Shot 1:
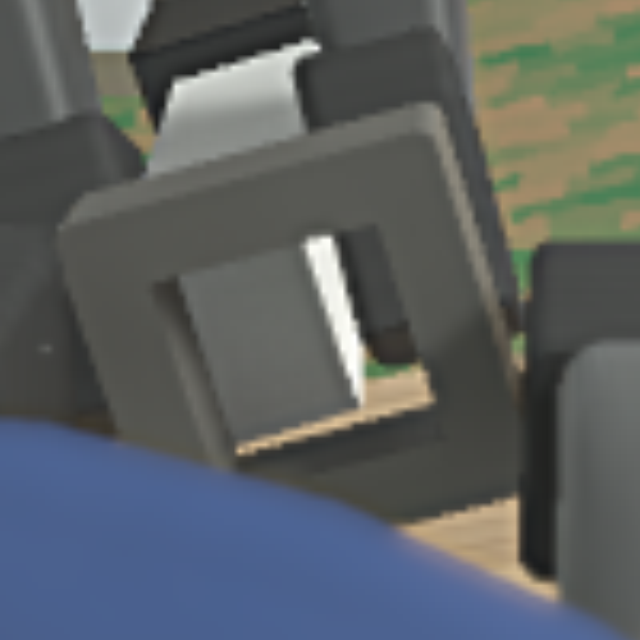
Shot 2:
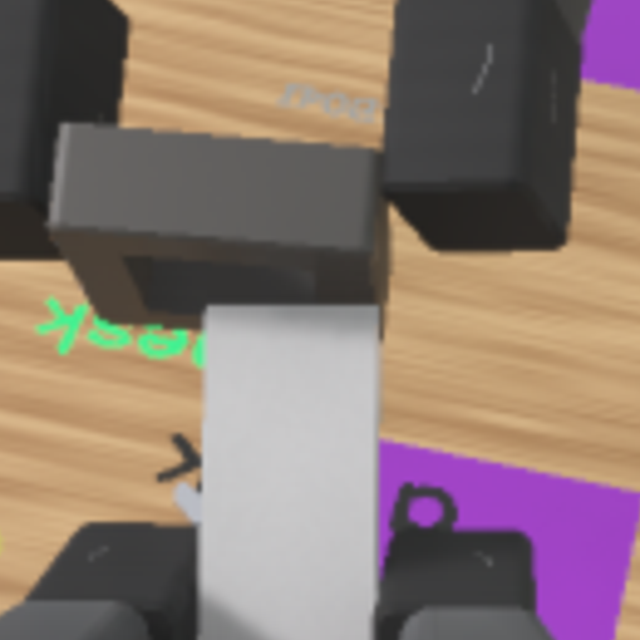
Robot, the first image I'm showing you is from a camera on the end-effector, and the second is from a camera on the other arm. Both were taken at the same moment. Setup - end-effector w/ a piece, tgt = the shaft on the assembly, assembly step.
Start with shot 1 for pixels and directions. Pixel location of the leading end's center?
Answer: [311, 323]
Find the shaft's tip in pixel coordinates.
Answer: [234, 348]
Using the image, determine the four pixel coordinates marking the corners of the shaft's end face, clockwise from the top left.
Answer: [105, 285], [298, 226], [360, 409], [171, 467]
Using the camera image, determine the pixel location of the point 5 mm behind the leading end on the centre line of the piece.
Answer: [302, 350]
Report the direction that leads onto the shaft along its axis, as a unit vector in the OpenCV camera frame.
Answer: [-0.10, -0.29, 0.95]
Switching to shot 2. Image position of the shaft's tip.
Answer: [296, 329]
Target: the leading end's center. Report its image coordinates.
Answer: [226, 292]
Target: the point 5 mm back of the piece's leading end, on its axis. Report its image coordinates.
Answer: [233, 224]
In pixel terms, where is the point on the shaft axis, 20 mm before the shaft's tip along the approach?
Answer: [300, 61]
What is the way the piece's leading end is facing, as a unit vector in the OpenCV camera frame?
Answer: [-0.08, 0.98, -0.17]
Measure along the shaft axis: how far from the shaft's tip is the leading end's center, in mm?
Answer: 2 mm
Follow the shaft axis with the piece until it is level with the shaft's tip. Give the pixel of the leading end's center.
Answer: [225, 326]
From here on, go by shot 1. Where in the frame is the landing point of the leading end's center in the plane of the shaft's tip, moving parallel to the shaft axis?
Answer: [311, 312]
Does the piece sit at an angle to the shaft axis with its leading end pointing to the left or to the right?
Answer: right
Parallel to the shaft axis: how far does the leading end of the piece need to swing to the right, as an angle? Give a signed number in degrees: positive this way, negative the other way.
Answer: -4
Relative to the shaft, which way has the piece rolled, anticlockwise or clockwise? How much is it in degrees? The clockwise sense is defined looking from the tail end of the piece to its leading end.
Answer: clockwise, 1°
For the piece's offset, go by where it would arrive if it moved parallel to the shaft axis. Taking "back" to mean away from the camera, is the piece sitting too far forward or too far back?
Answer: too far forward
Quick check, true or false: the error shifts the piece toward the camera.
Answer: True
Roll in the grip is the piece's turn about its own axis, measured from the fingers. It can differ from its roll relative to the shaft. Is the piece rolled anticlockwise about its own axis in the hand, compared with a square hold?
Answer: yes
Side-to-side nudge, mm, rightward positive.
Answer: -4 mm
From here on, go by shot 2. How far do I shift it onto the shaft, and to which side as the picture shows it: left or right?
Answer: 5 mm to the right
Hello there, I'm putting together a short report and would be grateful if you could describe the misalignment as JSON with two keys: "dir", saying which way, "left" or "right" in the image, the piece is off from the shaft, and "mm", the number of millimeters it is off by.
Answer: {"dir": "left", "mm": 5}
